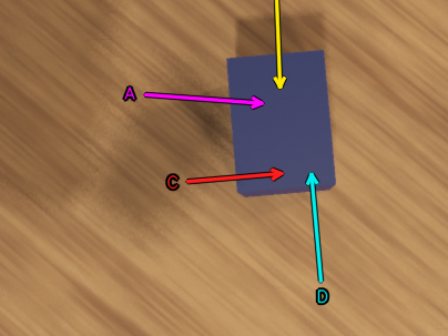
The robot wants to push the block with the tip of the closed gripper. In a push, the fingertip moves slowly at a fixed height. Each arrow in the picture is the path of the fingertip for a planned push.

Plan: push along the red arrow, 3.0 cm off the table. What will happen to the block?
It slides, and turns counterclockwise by about 30° (seen from above).
